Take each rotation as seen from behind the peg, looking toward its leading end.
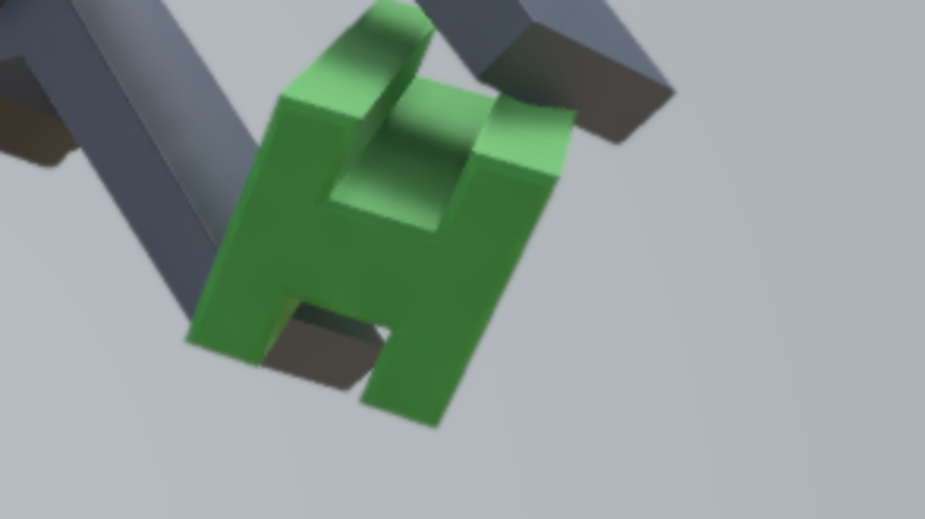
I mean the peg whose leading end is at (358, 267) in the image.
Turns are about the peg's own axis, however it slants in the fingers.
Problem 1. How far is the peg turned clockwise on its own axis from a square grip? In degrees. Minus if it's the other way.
23
